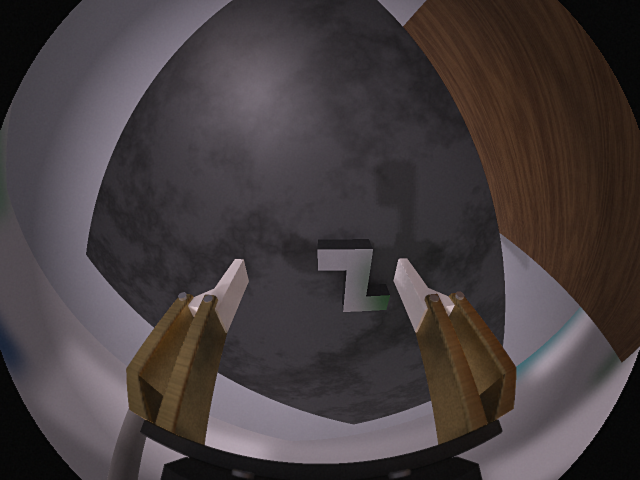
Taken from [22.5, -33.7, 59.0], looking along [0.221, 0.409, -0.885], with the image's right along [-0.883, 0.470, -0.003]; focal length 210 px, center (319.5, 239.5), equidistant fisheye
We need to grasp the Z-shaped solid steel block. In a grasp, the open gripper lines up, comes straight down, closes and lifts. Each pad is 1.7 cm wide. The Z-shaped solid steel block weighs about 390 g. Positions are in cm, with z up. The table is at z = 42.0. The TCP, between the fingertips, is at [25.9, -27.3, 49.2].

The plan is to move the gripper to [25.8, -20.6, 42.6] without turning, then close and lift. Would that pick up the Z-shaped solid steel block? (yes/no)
yes
